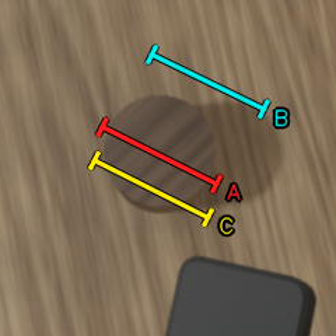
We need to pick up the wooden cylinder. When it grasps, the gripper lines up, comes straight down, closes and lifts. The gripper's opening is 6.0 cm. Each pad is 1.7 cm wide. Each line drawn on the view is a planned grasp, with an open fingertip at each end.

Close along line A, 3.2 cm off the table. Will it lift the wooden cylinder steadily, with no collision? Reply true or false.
true
